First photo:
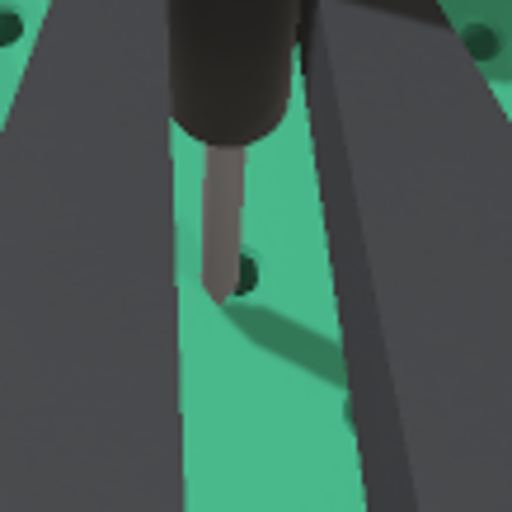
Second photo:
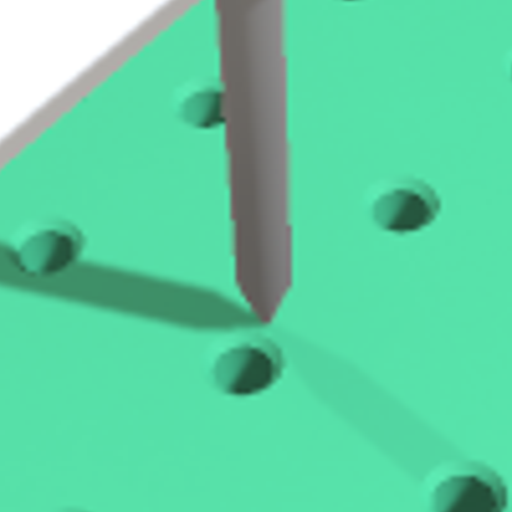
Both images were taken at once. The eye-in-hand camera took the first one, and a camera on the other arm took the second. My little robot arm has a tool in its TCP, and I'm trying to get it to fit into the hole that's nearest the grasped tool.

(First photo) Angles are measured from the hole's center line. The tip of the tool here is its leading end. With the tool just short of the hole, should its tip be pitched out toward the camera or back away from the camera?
Back away from the camera
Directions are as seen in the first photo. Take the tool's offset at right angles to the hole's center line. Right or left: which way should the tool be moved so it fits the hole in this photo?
right
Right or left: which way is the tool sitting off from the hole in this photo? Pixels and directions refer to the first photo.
left
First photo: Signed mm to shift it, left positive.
-1.8 mm
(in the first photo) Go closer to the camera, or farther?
Farther.
